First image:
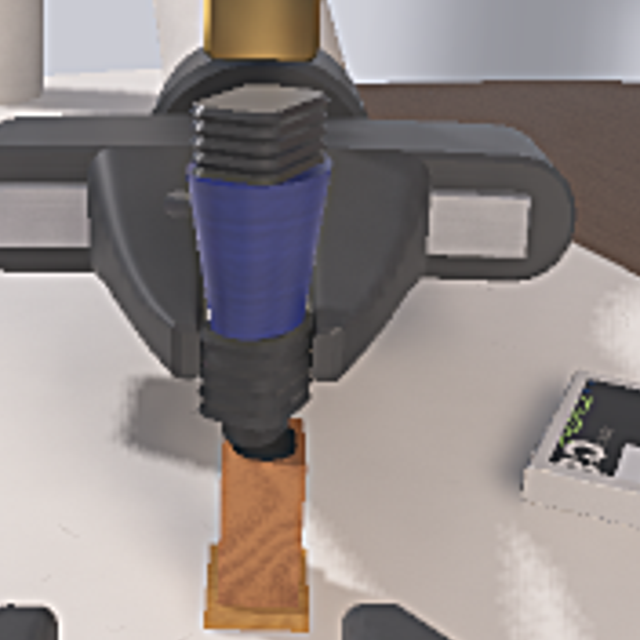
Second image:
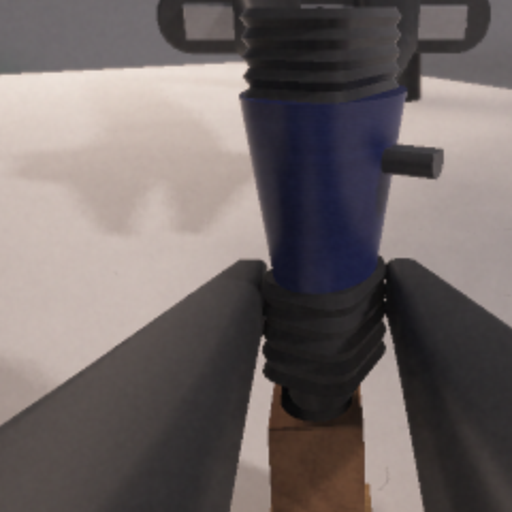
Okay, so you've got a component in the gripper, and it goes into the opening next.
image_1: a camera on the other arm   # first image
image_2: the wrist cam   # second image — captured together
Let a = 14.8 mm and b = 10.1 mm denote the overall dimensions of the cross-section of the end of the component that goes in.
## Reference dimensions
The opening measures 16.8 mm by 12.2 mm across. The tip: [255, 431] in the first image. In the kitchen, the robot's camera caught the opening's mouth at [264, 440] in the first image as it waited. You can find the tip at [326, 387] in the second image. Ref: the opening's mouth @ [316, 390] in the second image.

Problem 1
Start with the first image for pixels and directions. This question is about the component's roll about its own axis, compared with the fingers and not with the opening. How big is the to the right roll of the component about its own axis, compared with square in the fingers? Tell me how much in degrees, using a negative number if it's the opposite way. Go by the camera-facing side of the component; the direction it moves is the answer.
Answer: -27

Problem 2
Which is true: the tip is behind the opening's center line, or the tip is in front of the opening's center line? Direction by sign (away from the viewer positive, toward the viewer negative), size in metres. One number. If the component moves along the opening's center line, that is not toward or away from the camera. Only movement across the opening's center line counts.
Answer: 0.001

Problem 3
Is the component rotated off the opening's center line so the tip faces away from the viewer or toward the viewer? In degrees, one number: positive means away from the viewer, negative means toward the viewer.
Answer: 0

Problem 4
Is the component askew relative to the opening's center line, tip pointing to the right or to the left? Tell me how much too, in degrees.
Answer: 1 degree right

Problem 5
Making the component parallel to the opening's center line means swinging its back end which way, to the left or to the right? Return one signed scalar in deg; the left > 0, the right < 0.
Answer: -1

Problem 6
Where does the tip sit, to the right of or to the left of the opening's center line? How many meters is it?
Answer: 0.002 m left

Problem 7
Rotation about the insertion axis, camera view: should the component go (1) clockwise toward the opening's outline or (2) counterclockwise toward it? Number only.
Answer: 2

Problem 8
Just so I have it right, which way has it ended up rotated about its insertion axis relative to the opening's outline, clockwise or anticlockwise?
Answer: Clockwise
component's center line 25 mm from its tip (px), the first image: [257, 304]
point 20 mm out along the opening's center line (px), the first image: [268, 339]
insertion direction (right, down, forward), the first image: [-0.02, 0.88, 0.47]
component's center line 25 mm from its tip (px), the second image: [326, 250]
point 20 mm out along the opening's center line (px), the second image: [313, 284]
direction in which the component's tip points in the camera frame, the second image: [0.00, 0.96, 0.28]
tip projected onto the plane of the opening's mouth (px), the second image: [326, 394]
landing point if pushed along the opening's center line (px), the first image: [255, 437]
